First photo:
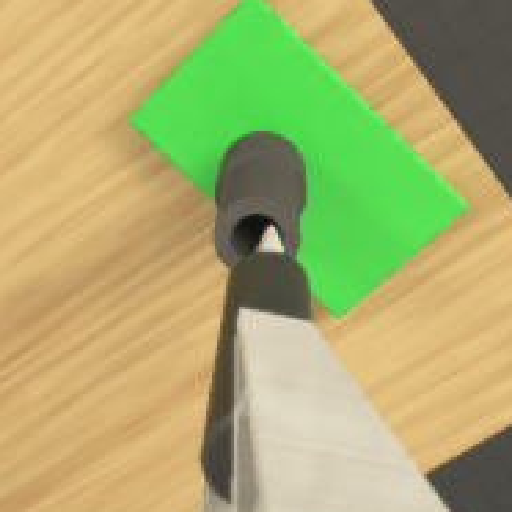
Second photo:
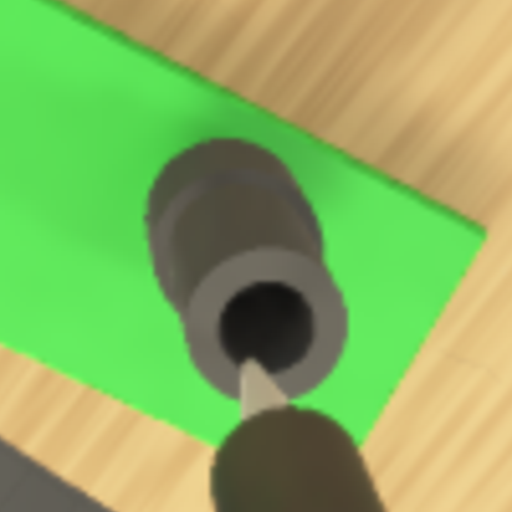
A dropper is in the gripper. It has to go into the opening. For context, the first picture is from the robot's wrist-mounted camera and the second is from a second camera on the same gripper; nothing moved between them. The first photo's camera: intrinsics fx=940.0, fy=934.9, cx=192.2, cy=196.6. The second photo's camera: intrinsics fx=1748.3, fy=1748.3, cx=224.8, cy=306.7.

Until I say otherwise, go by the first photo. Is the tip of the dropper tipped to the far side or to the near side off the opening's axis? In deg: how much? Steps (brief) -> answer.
Tip at (271, 230)
30 mm back along its center line: (268, 284)
If it were straight, that would be at (268, 284)
The difference has a component of 0.6 px to the near side
At about 5.04 px/mm, that's 0.6 / 5.04 = 0.1 mm
Its rear end leans asin(0.1 / 30) = 0° that way
So: 0°
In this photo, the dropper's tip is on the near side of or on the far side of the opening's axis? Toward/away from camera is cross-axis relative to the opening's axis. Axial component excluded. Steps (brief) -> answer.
The first photo: tip at (271, 230), opening at (256, 238)
The second photo: tip at (250, 368), opening at (266, 328)
Let g be the gap along the axis, d the offset away from the first photo's camera, and s the offset to the right in the first photo
s ≈ 3.0 mm
In the first photo it looks -2.0 mm out along the axis: 0.34 g + 0.94 d - 0.02 s = -2.0
In the second photo it looks 3.6 mm out along the axis: 0.33 g - 0.94 d - 0.12 s = 3.6
Solving: g = 3.0 mm, d = -3.2 mm
So: Near side
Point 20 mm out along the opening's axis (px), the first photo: (253, 272)
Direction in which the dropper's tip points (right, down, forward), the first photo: [0.09, -0.30, 0.95]
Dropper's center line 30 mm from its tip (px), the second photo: (283, 469)
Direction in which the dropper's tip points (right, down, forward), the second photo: [-0.09, -0.30, 0.95]
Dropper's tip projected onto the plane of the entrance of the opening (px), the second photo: (247, 359)
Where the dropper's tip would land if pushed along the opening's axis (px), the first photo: (271, 225)
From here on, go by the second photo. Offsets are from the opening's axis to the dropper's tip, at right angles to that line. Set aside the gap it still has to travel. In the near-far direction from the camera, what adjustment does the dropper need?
Move it nearer the camera.
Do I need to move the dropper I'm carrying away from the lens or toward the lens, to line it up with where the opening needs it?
I need to move it toward the lens.
